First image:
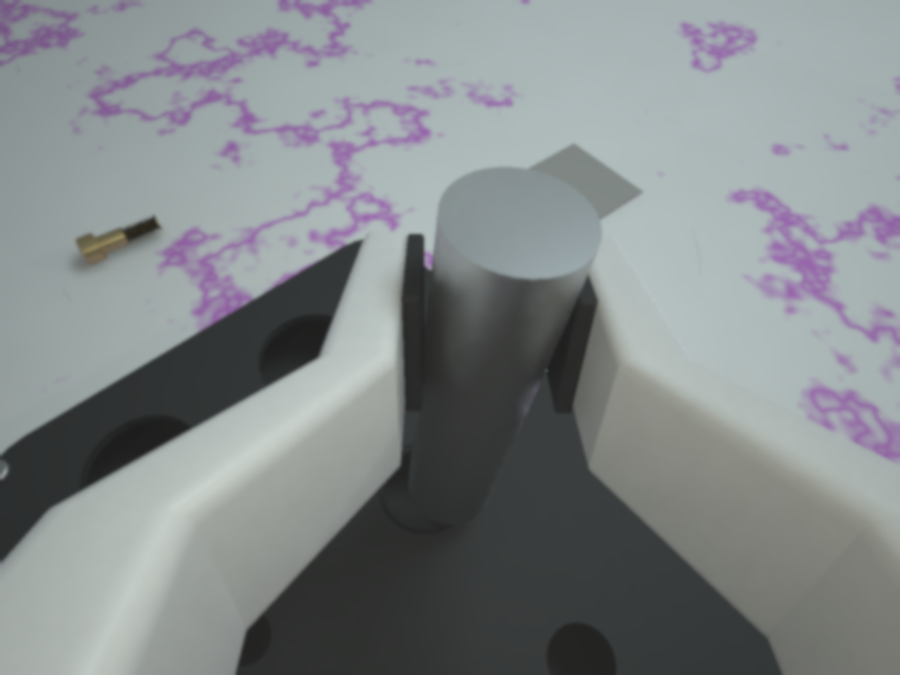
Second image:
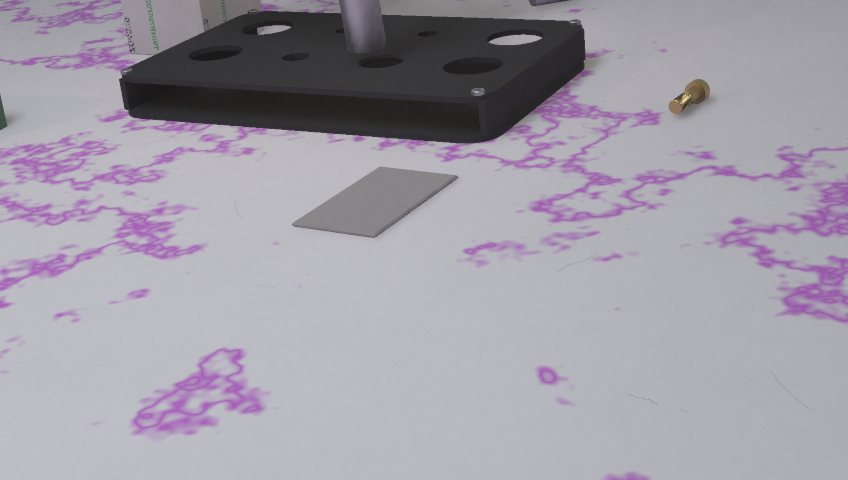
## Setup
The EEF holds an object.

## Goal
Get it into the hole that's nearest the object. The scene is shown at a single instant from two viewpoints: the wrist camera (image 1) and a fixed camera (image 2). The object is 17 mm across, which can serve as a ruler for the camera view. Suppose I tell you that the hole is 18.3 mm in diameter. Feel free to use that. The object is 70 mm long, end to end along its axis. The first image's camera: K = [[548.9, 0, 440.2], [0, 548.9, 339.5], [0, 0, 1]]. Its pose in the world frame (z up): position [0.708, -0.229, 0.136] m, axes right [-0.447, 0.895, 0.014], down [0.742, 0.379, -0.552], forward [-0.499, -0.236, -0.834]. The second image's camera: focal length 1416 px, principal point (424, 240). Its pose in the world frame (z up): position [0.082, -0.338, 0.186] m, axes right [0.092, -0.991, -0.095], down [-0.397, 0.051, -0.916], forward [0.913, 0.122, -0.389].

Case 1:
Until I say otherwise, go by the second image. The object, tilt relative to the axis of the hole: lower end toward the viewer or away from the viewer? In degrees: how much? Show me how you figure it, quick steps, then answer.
If it were straight, the object would be seen about 75° from end-on
It's seen about 71° from end-on
Its tail end leans 75 - 71 = 4° toward the viewer, so its lower end points away from the viewer
Answer: away, 4°
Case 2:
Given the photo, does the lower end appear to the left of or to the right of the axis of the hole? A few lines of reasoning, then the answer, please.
Lower end at (367, 45), hole at (381, 61)
Gap along the axis ≈ 7.3 mm
Pushed straight in, it lands at (368, 62)
Its miss has a component of 12.7 px to the left
Scale that way ≈ 2.3 px/mm
Offset = 12.7 / 2.3 = 5.5 mm
Answer: left
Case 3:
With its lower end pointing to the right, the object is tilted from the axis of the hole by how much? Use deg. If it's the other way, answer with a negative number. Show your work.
Lower end at (367, 45)
20 mm back along its center line: (359, 1)
If it were straight, that would be at (361, 0)
The difference has a component of 2.5 px to the left
At about 2.35 px/mm, that's 2.5 / 2.35 = 1.1 mm
Its tail end leans asin(1.1 / 20) = 3° that way, so its lower end points to the right
Answer: 3
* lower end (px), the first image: (450, 482)
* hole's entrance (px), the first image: (425, 485)
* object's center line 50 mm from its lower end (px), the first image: (489, 334)
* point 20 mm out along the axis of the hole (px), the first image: (424, 449)
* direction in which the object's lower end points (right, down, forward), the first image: [-0.09, 0.60, 0.80]
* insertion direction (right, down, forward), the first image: [-0.01, 0.55, 0.83]
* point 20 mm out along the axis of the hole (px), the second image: (376, 16)
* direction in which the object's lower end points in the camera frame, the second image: [0.14, 0.88, 0.46]
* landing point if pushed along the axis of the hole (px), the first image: (449, 494)
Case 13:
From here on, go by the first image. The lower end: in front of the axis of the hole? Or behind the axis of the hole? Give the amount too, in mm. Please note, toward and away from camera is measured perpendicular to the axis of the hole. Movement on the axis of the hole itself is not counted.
in front, 1.8 mm
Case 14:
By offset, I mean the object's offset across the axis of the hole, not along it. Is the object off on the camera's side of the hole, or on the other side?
the camera's side
